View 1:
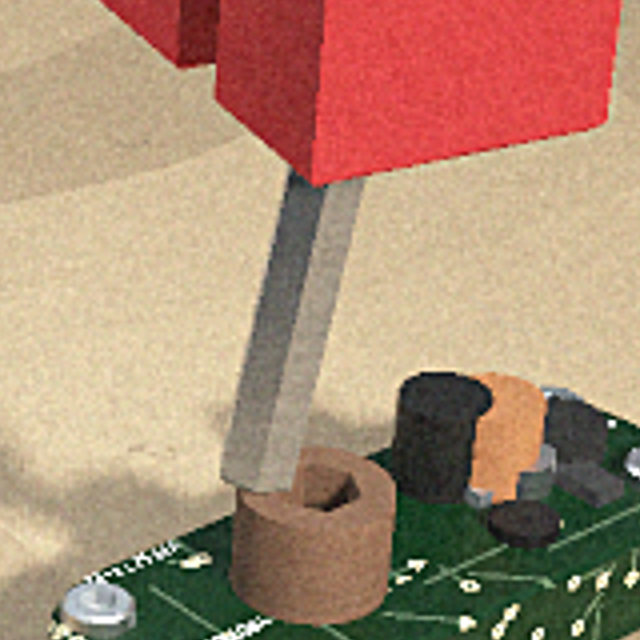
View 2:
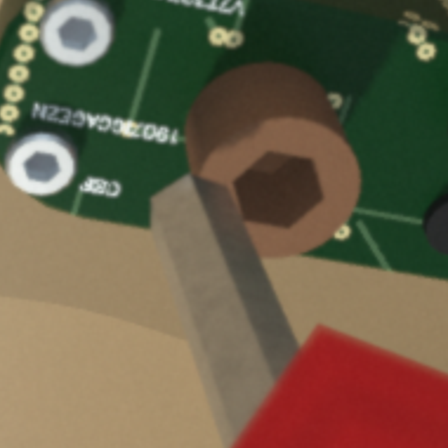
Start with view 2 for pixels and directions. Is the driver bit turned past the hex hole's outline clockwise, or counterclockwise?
clockwise
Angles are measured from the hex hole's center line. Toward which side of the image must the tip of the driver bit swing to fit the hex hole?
Right
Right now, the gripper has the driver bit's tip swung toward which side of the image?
Left
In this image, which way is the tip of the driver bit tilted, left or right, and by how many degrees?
Left, 7.1 degrees
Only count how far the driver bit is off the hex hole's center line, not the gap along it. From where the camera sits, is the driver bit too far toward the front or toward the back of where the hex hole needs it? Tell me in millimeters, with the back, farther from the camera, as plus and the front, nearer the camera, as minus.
-3 mm
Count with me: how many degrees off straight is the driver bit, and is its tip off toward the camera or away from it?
6.1 degrees, toward the camera.
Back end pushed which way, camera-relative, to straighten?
Toward the camera.
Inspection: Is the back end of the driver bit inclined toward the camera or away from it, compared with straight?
The back end is inclined 6.1° away from the camera.
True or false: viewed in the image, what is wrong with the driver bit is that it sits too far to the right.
False
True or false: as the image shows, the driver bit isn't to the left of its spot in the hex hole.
False
